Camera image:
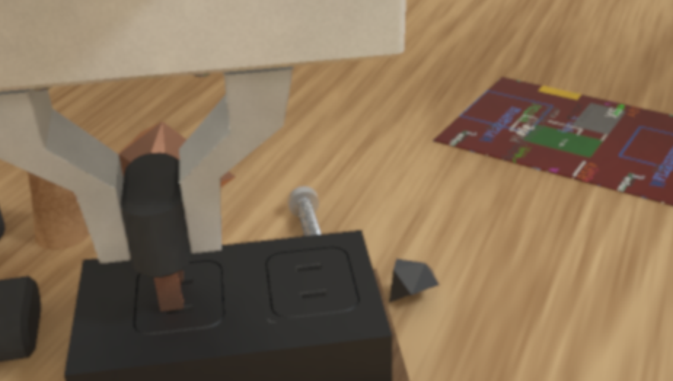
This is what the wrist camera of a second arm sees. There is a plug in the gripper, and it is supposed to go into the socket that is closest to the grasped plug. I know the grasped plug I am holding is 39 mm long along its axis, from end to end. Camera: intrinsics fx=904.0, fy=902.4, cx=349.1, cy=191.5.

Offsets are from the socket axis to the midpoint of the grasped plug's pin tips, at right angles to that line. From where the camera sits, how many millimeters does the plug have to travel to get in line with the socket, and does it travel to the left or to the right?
1.9 mm, to the right
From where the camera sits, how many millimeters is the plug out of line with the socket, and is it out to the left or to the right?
1.9 mm, to the left
